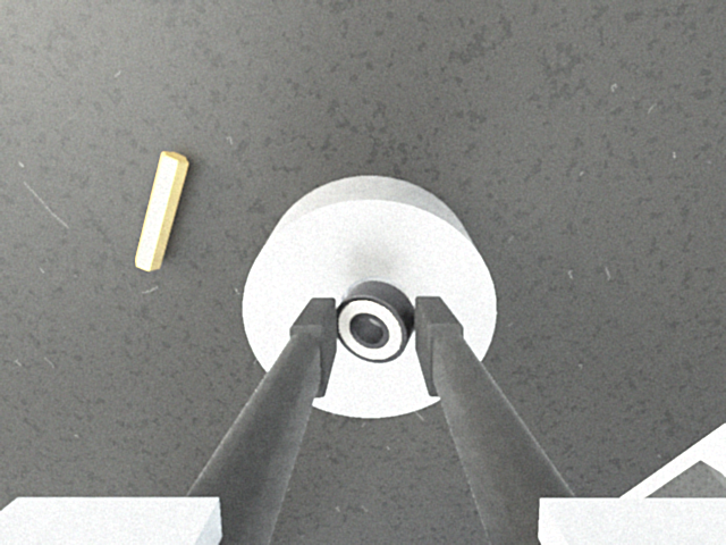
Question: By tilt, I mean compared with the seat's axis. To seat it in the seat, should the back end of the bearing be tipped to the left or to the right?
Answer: right
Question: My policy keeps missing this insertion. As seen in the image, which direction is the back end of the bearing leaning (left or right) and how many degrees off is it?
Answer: Left, 20 degrees
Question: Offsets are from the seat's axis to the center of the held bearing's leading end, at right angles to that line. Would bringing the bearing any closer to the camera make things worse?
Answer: Yes
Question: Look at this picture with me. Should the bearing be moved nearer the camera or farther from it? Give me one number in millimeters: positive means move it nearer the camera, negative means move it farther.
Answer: -5.1 mm
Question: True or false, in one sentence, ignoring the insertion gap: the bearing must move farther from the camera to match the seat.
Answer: True, it must move farther from the camera.
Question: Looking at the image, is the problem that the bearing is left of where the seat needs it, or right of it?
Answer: It's right of it.
